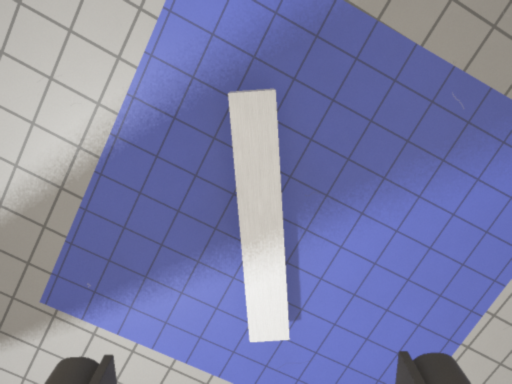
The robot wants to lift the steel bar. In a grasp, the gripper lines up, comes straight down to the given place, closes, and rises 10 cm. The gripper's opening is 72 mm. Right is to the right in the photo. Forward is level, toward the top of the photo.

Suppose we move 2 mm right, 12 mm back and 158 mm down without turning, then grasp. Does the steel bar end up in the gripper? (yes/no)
yes
